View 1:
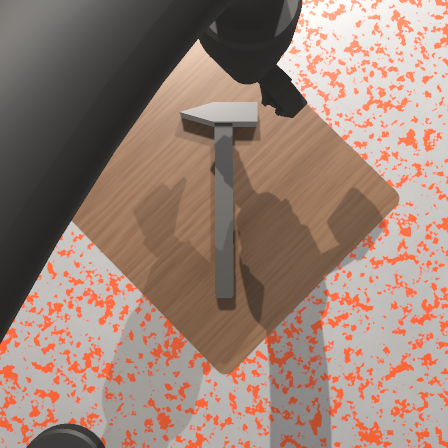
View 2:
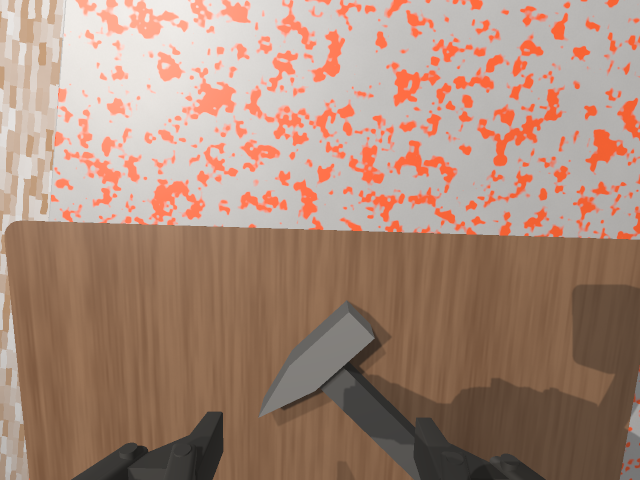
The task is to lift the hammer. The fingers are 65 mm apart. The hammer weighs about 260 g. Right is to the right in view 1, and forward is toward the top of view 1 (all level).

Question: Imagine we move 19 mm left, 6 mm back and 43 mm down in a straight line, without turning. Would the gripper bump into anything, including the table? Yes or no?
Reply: No
